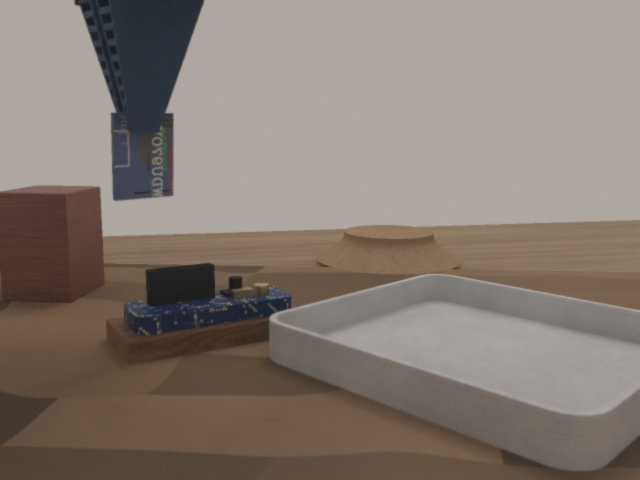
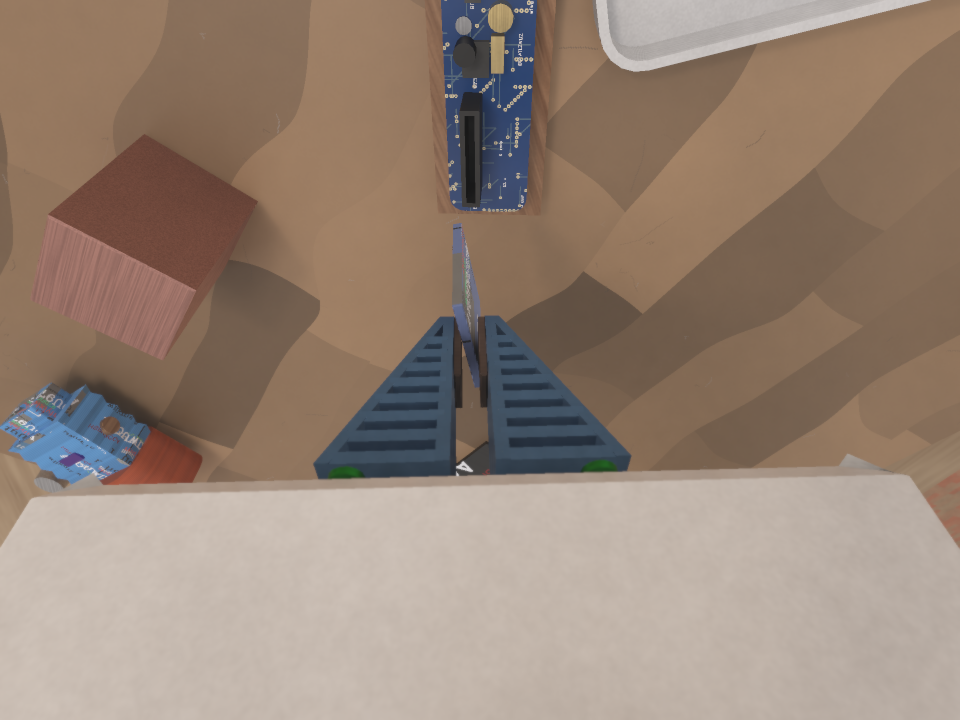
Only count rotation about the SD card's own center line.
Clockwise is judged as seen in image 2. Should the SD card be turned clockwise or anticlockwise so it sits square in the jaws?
clockwise
